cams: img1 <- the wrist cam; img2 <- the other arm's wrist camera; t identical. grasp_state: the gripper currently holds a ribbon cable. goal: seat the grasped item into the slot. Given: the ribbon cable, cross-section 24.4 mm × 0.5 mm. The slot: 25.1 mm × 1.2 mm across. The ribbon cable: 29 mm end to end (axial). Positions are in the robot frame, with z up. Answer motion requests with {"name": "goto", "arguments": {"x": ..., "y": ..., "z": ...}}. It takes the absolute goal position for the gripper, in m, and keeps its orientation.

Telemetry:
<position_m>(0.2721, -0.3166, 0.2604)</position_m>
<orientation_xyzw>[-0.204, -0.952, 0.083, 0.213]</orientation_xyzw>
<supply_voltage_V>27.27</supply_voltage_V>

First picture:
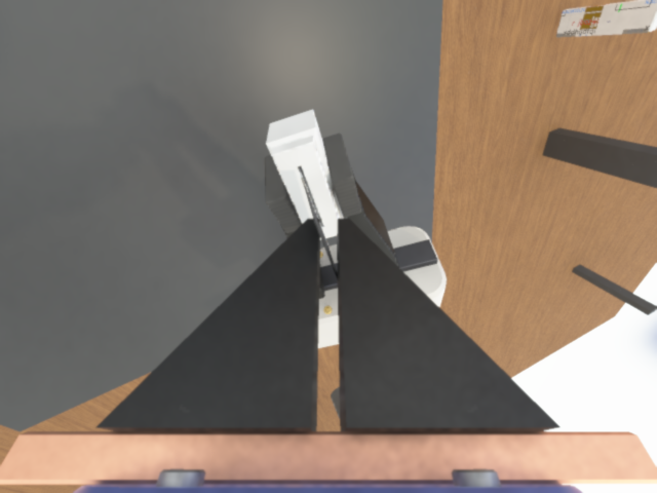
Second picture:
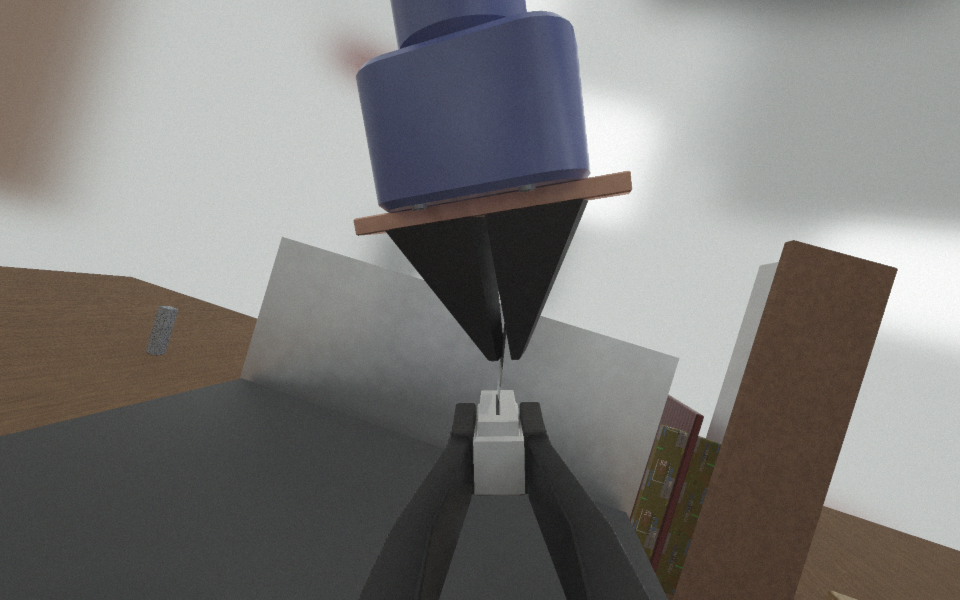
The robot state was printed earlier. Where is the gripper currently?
(0.2721, -0.3166, 0.2604)
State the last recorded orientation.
[-0.204, -0.952, 0.083, 0.213]
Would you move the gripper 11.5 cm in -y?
{"name": "goto", "arguments": {"x": 0.2721, "y": -0.4316, "z": 0.2604}}
